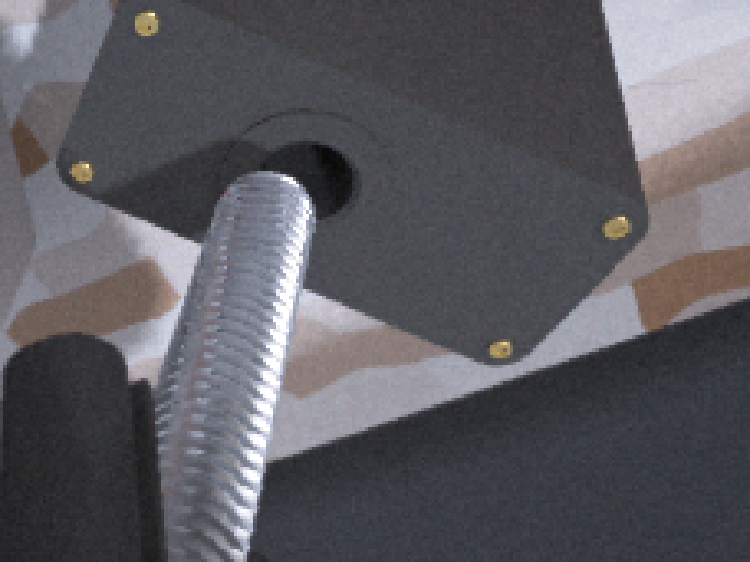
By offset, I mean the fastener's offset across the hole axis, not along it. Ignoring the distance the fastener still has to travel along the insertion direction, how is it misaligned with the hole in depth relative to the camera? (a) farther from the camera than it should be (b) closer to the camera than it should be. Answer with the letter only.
b

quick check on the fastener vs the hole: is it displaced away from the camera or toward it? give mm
toward the camera, 6.9 mm

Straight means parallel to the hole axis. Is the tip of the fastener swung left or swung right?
It's swung right.

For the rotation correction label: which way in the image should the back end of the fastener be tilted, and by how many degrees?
Right, 2°

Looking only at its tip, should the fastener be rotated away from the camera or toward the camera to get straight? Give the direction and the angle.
Toward the camera, 7°

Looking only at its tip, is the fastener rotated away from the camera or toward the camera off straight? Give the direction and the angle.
Away from the camera, 7°

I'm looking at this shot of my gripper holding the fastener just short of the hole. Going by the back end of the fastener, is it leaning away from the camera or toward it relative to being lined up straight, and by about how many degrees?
Toward the camera, 7°

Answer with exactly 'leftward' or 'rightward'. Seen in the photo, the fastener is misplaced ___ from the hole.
leftward

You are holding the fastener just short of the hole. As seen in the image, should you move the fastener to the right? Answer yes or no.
Yes

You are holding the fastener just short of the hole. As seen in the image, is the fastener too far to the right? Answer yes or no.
No
